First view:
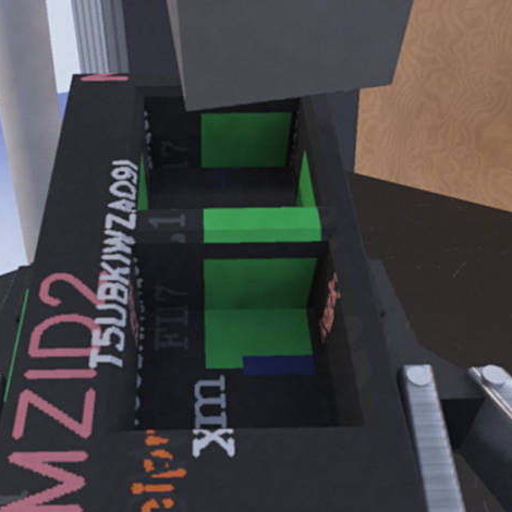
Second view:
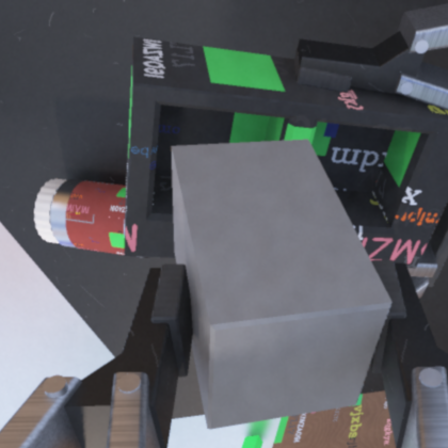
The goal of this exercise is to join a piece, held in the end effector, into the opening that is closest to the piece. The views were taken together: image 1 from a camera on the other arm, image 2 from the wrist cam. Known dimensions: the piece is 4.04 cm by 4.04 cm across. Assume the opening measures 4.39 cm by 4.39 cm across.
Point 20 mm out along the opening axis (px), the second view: x=224, y=202

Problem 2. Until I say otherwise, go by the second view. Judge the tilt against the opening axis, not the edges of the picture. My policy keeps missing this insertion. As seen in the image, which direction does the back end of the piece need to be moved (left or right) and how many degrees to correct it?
Left, 4 degrees

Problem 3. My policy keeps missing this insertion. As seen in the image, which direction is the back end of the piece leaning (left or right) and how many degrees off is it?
Right, 4 degrees

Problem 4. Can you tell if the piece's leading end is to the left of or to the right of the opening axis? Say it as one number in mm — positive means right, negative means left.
4.5

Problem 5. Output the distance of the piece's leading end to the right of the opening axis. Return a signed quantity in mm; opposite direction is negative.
4.5

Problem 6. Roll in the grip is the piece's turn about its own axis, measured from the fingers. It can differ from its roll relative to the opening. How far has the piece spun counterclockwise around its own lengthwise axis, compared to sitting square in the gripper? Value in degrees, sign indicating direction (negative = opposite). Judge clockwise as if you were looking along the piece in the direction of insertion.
-7

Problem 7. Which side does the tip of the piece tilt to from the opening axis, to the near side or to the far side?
Near side
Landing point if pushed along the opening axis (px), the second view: x=227, y=149

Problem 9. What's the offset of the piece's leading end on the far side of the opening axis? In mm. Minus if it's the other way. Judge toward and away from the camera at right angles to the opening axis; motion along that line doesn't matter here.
-7.7

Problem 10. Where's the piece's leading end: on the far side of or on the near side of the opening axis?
Near side
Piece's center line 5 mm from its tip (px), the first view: x=270, y=17
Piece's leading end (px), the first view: x=269, y=38
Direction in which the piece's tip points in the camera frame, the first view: [0.05, 0.56, 0.83]

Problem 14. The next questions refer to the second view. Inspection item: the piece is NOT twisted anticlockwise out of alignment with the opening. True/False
False

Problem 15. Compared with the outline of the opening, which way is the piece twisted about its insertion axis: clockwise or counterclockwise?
It's twisted counterclockwise.
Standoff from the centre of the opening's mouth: 28.8 mm
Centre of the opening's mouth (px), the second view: x=218, y=170
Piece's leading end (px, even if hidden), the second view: x=237, y=196
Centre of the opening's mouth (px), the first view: x=224, y=140
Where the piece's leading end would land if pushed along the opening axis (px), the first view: x=260, y=145
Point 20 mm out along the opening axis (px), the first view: x=226, y=70
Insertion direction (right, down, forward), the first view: [0.00, 0.62, 0.78]
